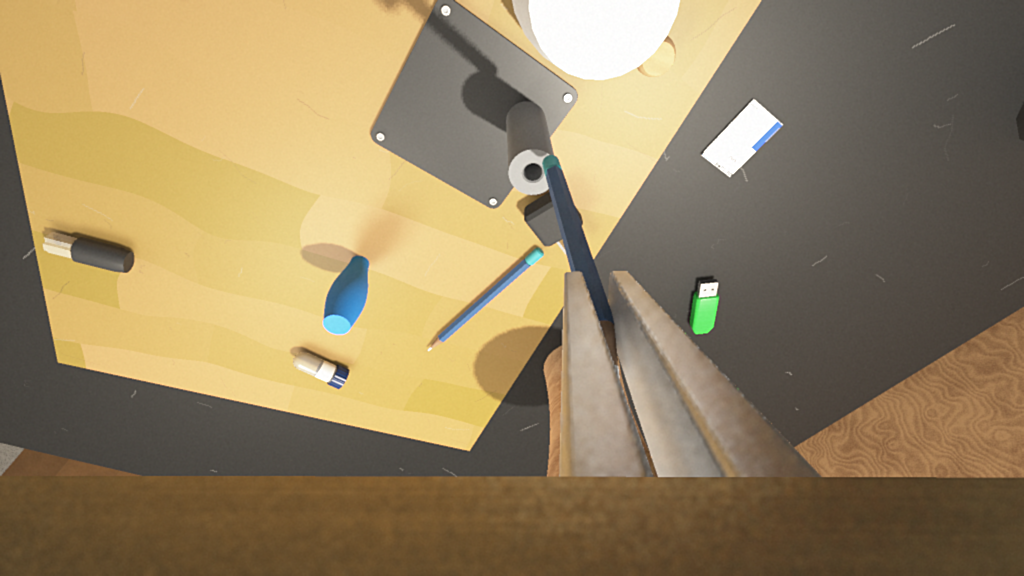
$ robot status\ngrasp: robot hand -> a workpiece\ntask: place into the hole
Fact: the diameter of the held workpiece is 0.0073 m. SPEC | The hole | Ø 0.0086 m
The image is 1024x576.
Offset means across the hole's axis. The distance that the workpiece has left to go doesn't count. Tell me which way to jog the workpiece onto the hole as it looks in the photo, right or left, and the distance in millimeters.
Left, 8.2 millimeters

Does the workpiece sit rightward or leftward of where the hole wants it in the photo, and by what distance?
Rightward, 8.2 mm

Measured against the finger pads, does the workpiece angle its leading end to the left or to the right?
left

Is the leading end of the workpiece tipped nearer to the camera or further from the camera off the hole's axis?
further

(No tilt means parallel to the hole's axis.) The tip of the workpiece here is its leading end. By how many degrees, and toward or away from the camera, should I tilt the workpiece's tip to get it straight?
2 degrees, toward the camera.

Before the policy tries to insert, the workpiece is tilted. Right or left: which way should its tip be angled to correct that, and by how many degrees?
Right, 2 degrees

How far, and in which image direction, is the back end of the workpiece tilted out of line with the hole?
2° to the right

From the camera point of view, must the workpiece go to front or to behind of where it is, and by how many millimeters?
To behind, 7.4 mm

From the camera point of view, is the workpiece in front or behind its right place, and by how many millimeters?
In front, 7.4 mm

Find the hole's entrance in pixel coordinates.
(533, 172)

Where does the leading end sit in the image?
(550, 162)

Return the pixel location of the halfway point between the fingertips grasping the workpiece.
(595, 298)

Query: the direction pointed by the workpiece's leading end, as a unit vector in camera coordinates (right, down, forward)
[-0.06, -0.59, 0.81]

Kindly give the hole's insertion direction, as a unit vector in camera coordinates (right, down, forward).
[-0.03, -0.62, 0.78]

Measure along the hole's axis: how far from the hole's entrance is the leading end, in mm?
8.7 mm

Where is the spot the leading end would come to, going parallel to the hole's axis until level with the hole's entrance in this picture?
(548, 153)
